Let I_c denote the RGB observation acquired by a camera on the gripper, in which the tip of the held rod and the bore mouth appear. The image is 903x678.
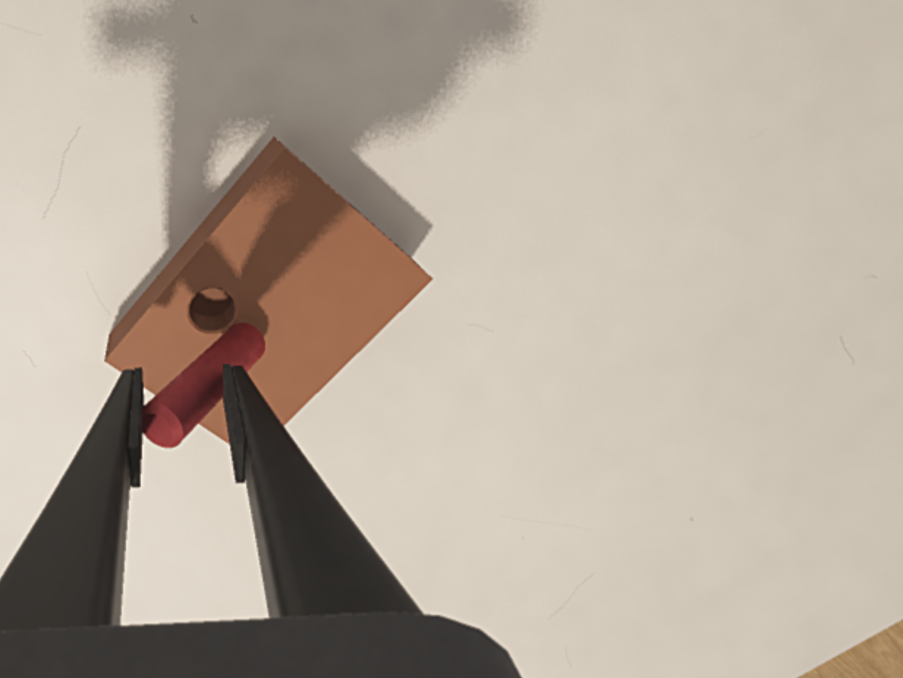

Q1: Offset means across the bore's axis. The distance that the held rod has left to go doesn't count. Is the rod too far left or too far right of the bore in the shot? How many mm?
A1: Right, 8.5 mm

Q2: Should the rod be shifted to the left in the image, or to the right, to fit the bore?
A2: It should be shifted to the left.

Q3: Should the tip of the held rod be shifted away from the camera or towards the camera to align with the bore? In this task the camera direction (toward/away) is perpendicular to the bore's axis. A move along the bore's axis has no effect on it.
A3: towards

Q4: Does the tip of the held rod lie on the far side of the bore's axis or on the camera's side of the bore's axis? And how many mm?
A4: far side, 10.2 mm

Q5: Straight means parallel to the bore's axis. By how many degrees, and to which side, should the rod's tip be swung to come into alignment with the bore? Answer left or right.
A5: 31 degrees, left

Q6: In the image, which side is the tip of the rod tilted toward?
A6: Right

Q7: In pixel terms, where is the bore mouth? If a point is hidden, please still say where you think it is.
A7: (212, 311)

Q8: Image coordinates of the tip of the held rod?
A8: (248, 339)

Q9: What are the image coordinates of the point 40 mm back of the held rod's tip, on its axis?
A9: (178, 408)

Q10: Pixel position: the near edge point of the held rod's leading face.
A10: (246, 325)

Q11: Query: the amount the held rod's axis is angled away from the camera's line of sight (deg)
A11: 36°

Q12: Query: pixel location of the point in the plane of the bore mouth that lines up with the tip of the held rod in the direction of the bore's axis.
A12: (247, 335)
